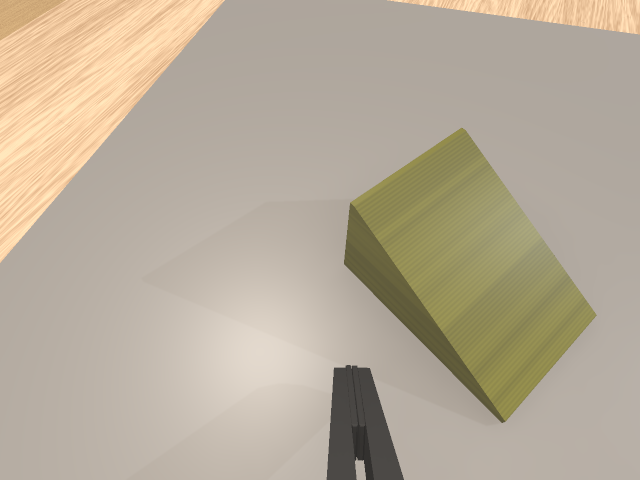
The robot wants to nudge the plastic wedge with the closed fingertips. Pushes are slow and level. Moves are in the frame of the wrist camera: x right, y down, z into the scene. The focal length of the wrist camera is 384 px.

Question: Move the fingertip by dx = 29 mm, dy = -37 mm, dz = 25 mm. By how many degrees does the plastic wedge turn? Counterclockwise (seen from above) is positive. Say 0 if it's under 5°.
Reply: -10

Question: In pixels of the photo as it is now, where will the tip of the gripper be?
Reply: (419, 263)

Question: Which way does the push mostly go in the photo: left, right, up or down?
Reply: up
